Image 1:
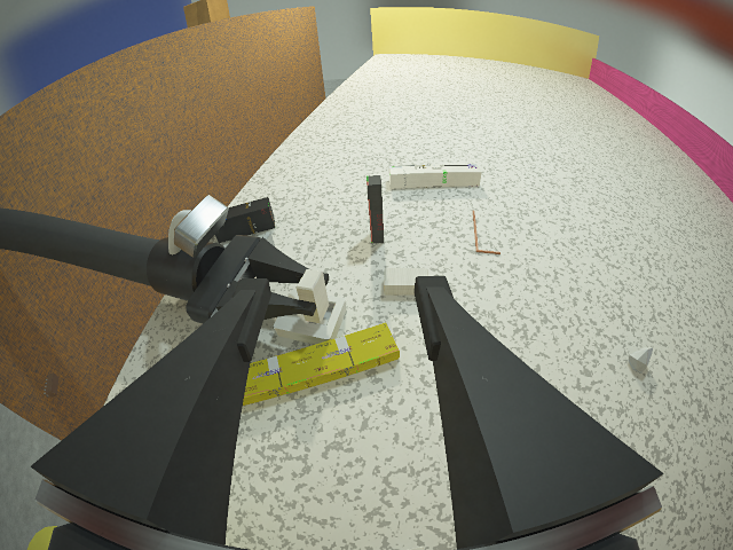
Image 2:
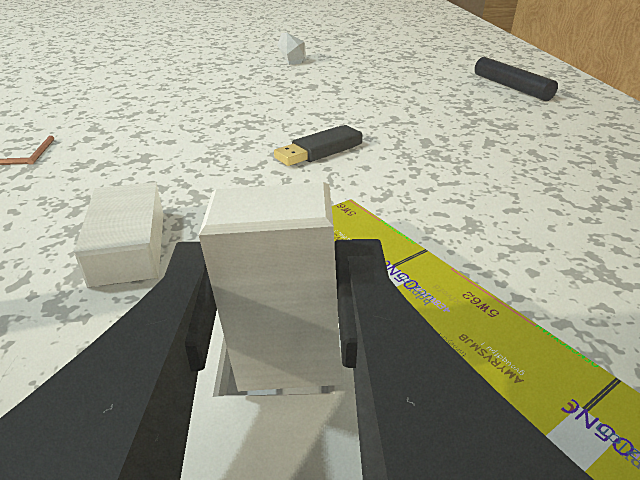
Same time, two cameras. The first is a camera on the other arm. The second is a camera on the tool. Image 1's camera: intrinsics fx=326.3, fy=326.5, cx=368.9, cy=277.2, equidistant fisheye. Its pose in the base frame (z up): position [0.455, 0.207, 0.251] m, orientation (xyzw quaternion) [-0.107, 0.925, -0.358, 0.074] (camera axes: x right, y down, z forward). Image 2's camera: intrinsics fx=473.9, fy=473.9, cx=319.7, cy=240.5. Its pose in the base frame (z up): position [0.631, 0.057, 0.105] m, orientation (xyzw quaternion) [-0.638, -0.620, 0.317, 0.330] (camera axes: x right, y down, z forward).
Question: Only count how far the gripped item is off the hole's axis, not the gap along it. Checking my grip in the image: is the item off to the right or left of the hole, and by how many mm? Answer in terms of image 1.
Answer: Left, 4 mm
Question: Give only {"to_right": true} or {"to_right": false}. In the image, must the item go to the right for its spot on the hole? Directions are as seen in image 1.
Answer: {"to_right": true}
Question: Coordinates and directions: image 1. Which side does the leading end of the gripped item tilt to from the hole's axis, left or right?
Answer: left
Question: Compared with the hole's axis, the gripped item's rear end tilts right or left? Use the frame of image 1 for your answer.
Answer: right
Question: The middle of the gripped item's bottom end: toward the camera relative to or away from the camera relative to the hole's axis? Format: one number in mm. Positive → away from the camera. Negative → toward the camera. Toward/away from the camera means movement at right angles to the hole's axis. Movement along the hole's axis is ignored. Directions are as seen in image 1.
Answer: -2
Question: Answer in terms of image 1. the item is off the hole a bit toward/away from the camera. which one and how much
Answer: toward, 2 mm
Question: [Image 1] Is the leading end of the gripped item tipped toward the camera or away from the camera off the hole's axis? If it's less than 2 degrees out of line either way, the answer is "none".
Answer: toward
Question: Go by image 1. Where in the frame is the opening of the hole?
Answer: [322, 311]
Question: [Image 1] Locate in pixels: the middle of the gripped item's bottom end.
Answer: [317, 313]
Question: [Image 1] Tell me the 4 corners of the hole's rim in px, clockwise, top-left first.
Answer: [318, 299], [335, 302], [326, 324], [308, 321]
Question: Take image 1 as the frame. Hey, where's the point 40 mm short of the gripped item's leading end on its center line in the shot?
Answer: [310, 282]
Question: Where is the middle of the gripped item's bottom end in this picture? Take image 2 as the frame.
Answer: [290, 365]
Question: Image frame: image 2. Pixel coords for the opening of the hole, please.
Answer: [275, 361]
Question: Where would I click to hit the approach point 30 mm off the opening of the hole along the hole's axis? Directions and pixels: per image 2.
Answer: [268, 263]
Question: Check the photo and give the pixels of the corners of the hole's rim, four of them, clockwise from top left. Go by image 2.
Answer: [227, 335], [327, 333], [330, 390], [217, 393]
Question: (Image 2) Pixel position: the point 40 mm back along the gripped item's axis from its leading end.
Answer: [270, 221]
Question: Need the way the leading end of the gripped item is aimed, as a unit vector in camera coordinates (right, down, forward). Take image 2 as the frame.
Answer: [0.06, 0.81, 0.58]
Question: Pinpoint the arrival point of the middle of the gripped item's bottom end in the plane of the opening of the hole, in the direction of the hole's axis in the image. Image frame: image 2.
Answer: [291, 370]
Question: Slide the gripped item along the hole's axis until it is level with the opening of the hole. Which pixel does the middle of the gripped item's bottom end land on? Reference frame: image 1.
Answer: [317, 314]
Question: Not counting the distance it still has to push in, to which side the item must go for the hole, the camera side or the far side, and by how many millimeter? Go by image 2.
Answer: To the far side, 3 mm.
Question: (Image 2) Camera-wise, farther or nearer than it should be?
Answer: Nearer
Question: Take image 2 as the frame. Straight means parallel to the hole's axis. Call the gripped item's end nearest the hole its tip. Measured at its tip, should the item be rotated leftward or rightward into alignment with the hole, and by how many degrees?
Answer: Leftward, 4°
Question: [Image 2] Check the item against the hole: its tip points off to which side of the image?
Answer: Right
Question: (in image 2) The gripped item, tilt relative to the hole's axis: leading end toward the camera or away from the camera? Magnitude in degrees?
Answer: toward, 1 degree
